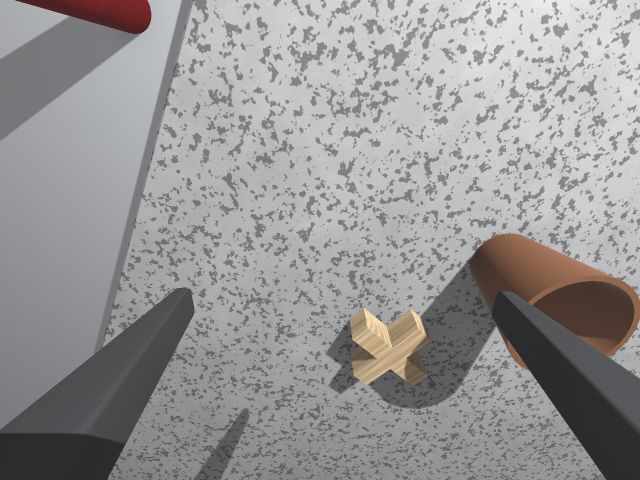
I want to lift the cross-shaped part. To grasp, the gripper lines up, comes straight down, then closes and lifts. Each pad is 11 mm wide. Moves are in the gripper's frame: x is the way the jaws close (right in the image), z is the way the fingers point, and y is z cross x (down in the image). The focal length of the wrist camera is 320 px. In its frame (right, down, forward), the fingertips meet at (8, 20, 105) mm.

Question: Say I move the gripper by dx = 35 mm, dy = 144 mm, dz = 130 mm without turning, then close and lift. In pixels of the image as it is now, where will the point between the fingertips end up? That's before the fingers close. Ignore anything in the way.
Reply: (367, 346)

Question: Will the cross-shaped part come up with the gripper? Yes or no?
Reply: Yes

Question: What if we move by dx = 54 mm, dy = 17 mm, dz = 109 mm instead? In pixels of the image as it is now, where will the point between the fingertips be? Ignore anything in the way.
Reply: (414, 223)

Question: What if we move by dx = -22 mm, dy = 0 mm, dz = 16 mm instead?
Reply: (282, 274)

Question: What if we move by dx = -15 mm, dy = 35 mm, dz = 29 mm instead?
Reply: (303, 325)

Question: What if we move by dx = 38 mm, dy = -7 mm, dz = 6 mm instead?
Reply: (455, 272)
